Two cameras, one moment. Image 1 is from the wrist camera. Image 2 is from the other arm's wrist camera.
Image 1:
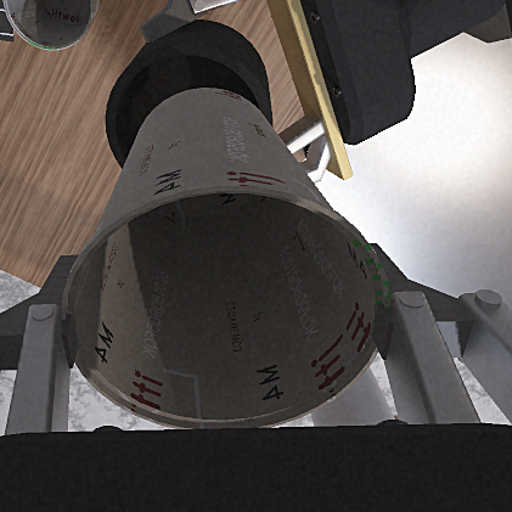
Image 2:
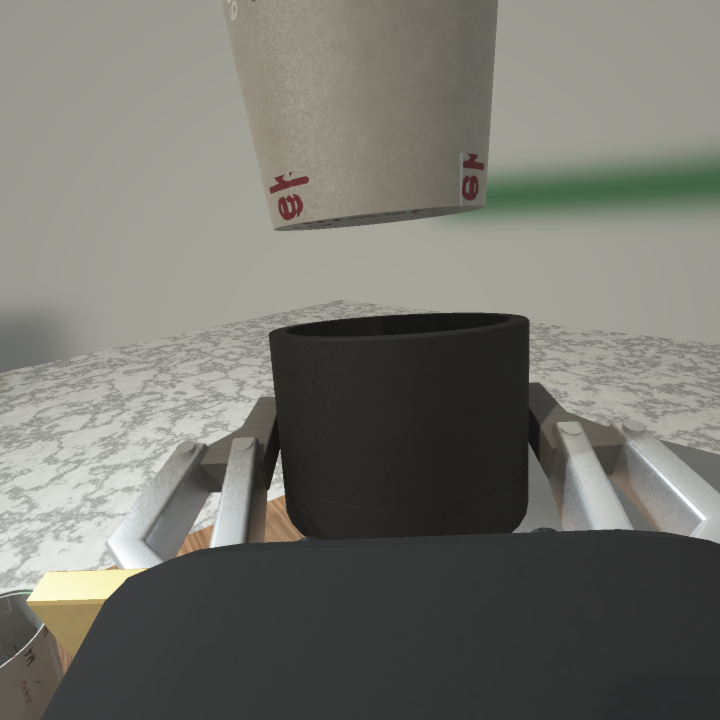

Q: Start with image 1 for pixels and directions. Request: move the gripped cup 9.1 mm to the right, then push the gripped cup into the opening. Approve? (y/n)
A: No. That move goes the wrong way. Swing the gripped cup's back end 6° to the left and 2° further from the camera, pivoting on its tip. Shift the gripped cup 9.1 mm to the left. Then slide it straight in.

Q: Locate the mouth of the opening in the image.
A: (187, 130)

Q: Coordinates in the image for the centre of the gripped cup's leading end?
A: (204, 157)

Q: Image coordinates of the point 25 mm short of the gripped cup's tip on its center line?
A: (207, 188)

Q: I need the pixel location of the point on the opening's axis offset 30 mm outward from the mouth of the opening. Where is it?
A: (178, 160)

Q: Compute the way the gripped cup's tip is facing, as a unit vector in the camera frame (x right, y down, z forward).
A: [0.02, -0.51, 0.86]

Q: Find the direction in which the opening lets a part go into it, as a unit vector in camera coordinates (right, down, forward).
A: [0.14, -0.52, 0.84]

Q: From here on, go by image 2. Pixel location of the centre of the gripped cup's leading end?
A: (377, 219)

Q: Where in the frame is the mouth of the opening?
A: (394, 322)

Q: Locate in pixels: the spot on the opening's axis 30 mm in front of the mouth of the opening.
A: (389, 213)

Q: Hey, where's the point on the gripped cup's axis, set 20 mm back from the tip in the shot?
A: (370, 132)

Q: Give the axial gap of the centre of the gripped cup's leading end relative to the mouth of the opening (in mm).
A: 27.3

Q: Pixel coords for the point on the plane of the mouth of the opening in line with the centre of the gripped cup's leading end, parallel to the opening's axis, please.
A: (383, 326)

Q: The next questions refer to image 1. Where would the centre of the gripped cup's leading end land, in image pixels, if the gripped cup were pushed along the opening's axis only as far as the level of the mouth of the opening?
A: (209, 130)

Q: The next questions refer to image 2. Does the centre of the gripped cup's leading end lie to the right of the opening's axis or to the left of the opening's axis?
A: left

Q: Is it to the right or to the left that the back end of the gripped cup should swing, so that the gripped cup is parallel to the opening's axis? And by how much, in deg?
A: 2° right

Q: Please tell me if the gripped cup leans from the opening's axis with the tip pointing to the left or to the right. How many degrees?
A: 2° right
